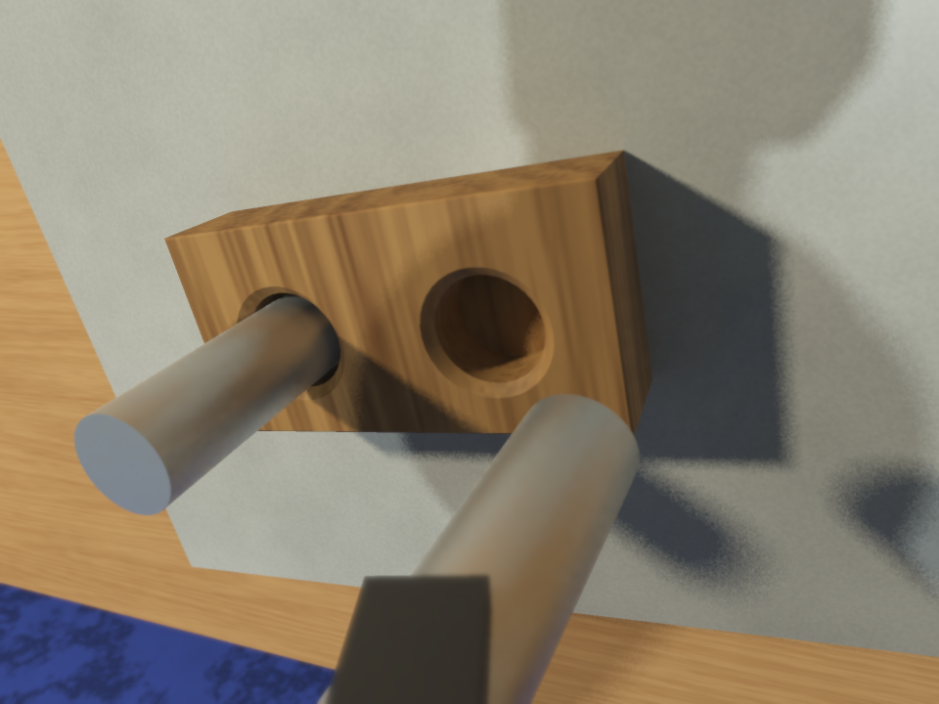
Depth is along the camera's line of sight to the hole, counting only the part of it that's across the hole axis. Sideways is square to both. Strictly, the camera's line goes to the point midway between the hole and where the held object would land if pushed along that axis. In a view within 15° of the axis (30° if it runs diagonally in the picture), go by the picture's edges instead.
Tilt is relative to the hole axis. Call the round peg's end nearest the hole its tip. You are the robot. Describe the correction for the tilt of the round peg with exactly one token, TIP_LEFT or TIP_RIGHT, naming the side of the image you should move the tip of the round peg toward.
TIP_LEFT
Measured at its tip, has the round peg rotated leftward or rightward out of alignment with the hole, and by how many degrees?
Rightward, 3°
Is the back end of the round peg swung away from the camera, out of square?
Yes
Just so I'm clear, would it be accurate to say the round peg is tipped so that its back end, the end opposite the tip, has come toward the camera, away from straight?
No
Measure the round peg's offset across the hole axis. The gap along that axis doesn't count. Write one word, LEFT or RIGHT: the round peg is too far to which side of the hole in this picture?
RIGHT
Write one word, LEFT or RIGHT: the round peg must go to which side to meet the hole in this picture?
LEFT
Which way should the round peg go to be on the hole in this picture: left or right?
left
